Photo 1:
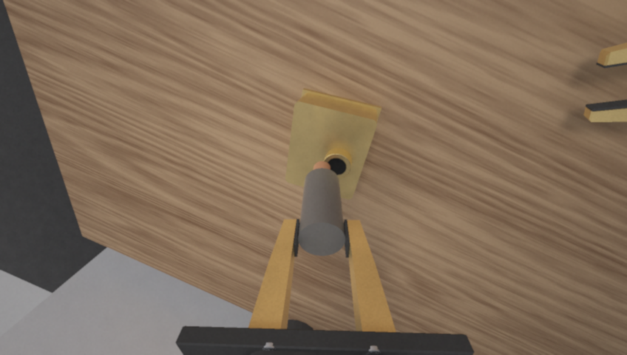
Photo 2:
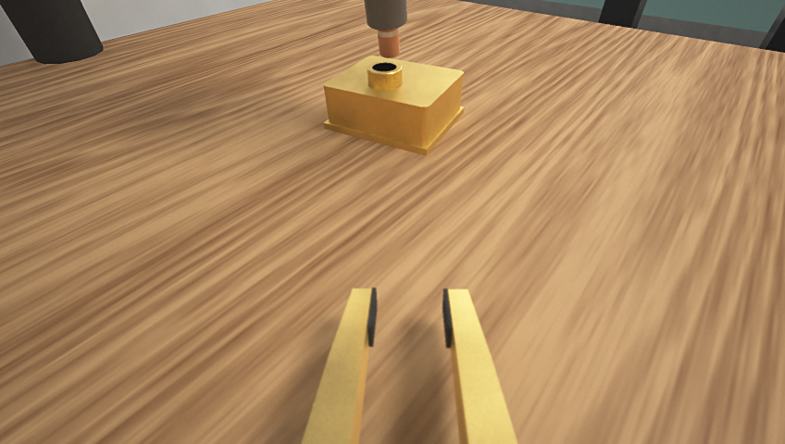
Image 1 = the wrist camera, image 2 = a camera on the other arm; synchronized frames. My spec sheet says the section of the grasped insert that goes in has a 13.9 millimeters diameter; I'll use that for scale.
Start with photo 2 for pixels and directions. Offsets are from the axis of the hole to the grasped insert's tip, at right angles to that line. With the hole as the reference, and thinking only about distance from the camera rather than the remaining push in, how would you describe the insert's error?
Further from the camera than the target
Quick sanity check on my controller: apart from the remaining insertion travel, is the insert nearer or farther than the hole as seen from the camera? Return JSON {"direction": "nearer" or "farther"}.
{"direction": "farther"}
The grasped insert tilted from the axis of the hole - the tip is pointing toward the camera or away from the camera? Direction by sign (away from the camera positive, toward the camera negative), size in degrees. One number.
11.0
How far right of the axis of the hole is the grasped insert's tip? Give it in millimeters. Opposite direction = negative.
3.8
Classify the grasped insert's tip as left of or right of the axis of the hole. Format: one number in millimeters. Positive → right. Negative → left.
3.8
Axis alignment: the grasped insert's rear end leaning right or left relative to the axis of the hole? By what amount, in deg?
Left, 3.4°
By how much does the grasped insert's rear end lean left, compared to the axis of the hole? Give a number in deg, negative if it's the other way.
3.4
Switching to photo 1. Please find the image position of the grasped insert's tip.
[321, 168]
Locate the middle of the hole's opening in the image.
[336, 166]
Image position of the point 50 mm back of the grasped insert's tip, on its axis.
[321, 208]
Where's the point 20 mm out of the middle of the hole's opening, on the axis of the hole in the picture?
[332, 179]
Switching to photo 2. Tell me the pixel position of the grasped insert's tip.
[389, 52]
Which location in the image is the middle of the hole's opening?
[384, 67]
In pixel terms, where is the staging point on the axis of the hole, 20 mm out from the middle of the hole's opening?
[383, 34]
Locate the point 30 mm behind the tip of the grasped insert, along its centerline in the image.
[385, 5]
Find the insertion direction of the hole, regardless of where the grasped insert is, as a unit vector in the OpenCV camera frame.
[0.02, 0.74, 0.68]
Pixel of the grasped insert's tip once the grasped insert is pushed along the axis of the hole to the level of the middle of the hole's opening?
[390, 61]
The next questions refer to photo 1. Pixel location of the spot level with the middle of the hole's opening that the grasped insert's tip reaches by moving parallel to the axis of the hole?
[323, 165]
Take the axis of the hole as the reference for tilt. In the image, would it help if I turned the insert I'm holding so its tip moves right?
Yes
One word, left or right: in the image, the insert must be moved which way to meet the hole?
right
